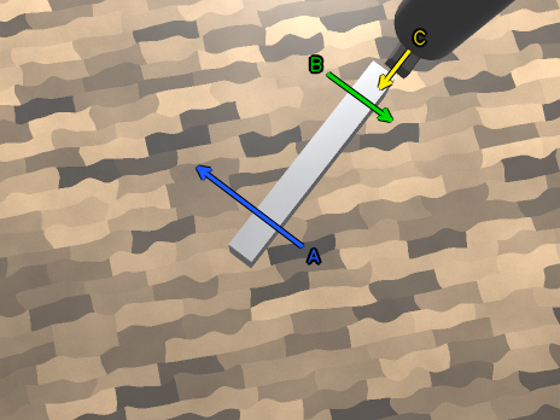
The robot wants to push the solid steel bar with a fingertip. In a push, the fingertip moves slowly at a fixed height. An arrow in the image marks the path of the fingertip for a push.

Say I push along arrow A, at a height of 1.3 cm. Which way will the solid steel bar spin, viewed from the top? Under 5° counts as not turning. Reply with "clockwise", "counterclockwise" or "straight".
clockwise

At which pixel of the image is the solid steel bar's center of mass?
(310, 166)

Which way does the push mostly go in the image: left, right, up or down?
left
